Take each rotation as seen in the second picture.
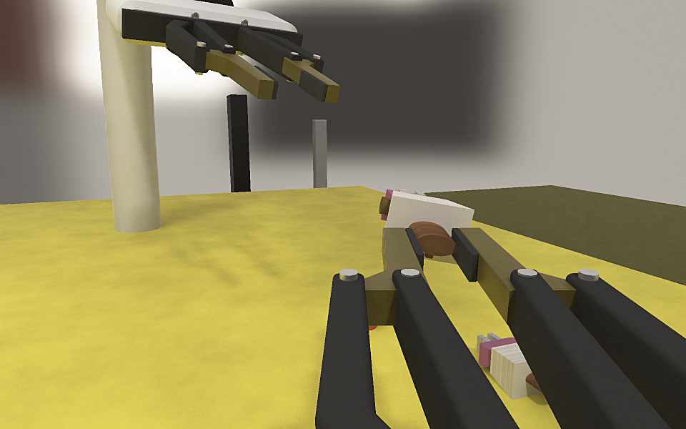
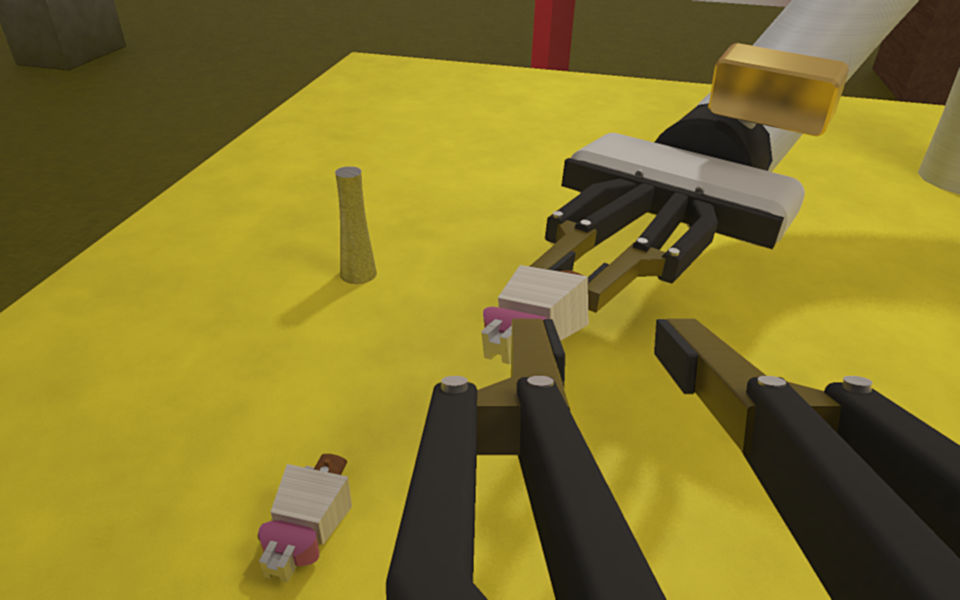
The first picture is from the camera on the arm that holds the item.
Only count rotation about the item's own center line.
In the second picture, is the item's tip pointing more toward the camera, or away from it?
Toward
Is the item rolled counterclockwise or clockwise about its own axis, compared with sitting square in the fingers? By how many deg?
10° counterclockwise
